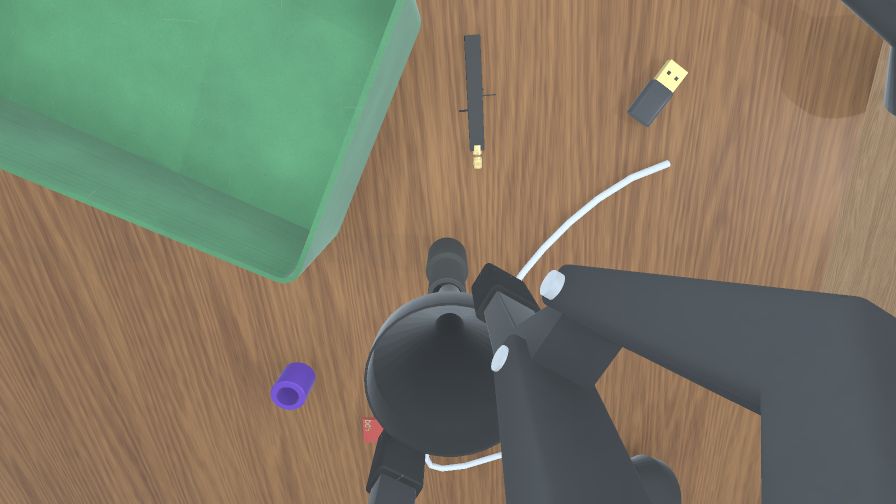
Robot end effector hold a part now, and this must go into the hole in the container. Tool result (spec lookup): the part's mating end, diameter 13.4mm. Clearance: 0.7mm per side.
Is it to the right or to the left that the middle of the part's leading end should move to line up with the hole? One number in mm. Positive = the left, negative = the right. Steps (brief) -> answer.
Tip at [449, 294], hole at [446, 296]
Gap along the axis ≈ 0.7 mm
Pushed straight in, it lands at [449, 294]
Its miss has a component of 2.3 px to the right
Scale that way ≈ 2.04 px/mm
Offset = 2.3 / 2.04 = 1.1 mm
=> 1.1
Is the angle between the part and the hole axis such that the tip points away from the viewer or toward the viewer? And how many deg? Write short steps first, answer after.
If it were straight, the part would be seen about 25° from end-on
It's seen about 20° from end-on
Its tail end leans 25 - 20 = 5° toward the viewer, so its tip points away from the viewer
=> away, 5°
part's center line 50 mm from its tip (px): [449, 340]
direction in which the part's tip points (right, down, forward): [0.00, -0.23, 0.97]
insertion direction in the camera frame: [0.00, -0.33, 0.94]
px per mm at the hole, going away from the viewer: 1.8
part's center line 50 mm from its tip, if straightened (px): [449, 353]
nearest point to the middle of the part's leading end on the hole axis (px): [446, 296]
